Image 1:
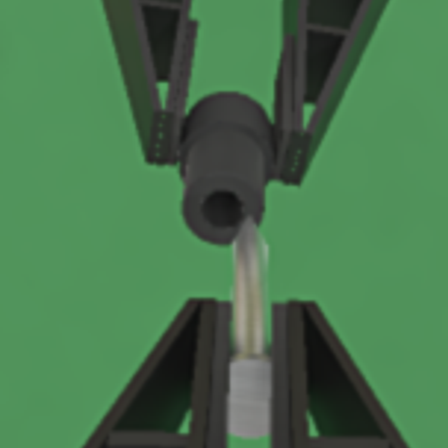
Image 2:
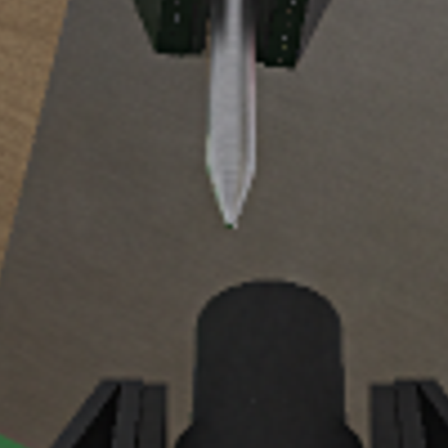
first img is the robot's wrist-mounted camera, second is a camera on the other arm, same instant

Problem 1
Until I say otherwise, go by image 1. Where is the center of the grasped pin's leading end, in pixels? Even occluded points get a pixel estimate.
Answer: (249, 218)
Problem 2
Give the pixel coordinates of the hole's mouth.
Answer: (222, 210)
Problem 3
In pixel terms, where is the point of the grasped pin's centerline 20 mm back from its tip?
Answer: (250, 307)
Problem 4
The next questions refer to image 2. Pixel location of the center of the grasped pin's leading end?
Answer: (230, 226)
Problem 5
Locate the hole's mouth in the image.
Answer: (268, 326)
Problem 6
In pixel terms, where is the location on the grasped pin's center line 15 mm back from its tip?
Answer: (231, 105)
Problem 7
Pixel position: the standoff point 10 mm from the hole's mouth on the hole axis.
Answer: (268, 237)
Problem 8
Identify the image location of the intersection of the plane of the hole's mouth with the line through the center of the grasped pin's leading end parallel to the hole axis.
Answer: (228, 294)
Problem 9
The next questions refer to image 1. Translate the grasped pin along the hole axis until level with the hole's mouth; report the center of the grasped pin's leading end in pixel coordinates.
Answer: (249, 189)
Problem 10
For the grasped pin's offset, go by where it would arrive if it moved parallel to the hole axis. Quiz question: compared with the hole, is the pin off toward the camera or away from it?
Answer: Toward it
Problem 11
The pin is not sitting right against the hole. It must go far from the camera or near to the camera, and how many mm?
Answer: Far from the camera, by 3.6 mm.
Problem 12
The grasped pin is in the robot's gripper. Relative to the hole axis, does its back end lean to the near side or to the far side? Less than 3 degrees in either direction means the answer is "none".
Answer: none
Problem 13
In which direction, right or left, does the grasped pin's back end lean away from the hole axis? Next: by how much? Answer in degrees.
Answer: 1 degree right
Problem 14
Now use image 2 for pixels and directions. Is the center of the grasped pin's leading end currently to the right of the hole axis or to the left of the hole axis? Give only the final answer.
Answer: Left
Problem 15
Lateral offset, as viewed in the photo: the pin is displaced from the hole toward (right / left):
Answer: Left
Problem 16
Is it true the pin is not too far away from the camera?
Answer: Yes
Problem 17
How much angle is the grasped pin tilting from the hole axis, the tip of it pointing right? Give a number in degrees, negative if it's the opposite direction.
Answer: 1
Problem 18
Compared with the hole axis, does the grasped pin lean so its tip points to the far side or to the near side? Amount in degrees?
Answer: 1 degree to the far side
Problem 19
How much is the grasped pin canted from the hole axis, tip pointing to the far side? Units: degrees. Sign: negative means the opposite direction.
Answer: 1
